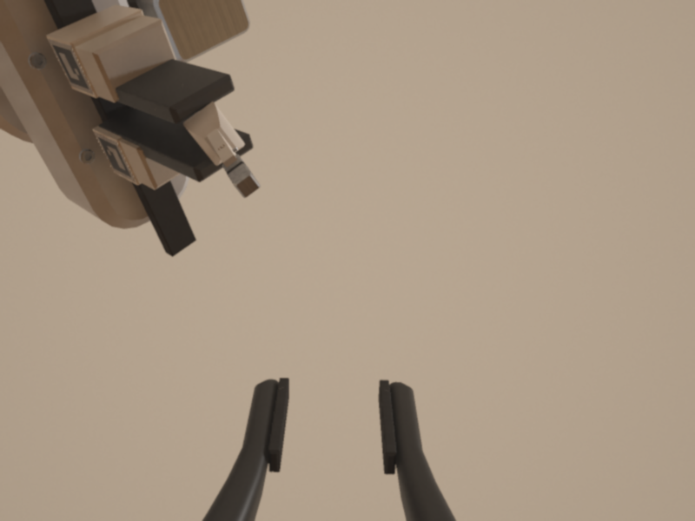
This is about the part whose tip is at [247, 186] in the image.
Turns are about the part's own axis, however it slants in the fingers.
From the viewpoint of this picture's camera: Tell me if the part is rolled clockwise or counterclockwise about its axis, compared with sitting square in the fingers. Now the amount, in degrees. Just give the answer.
16.8° counterclockwise

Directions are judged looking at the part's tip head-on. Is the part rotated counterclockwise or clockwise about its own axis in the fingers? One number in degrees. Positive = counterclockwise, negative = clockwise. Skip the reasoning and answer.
16.8

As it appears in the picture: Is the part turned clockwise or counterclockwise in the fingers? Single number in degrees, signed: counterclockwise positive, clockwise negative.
16.8

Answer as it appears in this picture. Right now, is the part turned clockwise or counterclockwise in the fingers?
Counterclockwise
